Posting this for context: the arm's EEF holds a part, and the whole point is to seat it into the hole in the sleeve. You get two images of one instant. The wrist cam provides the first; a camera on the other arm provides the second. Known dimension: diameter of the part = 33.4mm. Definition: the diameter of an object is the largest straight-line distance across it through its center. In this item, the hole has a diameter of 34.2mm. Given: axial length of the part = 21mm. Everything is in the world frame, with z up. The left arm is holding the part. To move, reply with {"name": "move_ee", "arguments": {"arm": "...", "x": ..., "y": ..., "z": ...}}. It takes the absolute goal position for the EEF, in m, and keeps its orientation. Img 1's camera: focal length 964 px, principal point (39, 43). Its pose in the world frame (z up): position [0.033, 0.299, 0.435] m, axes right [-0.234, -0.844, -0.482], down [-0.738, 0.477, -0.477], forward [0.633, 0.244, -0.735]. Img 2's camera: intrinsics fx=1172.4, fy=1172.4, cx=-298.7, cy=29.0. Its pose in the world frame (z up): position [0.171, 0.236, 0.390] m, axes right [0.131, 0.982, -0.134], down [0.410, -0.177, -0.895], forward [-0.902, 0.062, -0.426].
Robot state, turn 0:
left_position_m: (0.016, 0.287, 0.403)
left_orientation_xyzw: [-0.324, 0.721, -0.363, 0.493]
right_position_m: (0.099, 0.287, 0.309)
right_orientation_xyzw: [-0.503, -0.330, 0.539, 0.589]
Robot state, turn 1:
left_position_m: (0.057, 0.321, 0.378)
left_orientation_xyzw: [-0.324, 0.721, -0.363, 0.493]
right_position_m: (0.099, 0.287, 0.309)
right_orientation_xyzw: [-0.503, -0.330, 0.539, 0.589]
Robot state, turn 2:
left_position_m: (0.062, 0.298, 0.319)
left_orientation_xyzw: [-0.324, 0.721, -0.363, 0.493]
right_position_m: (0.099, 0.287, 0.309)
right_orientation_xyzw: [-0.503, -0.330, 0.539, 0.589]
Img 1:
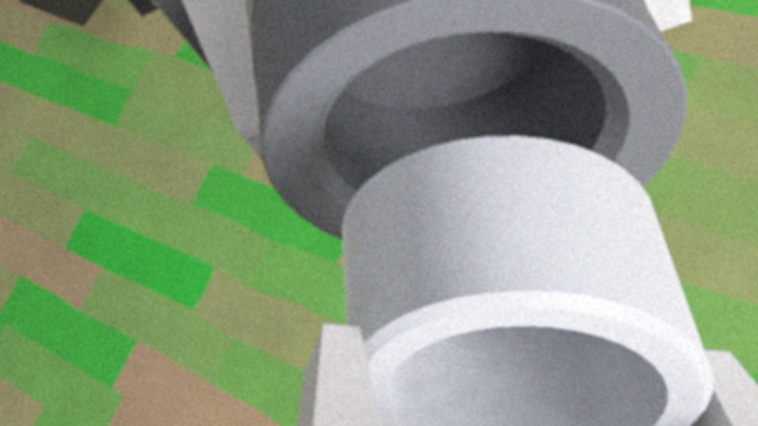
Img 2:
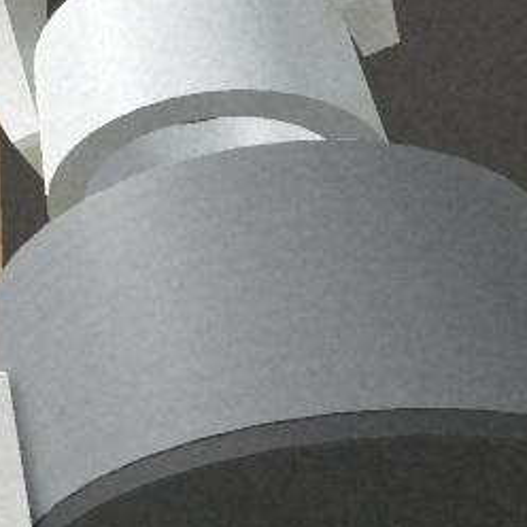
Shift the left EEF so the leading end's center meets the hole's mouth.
{"name": "move_ee", "arguments": {"arm": "left", "x": 0.076, "y": 0.295, "z": 0.315}}

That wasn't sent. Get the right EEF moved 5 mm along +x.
{"name": "move_ee", "arguments": {"arm": "right", "x": 0.104, "y": 0.287, "z": 0.309}}

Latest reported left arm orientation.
[-0.324, 0.721, -0.363, 0.493]
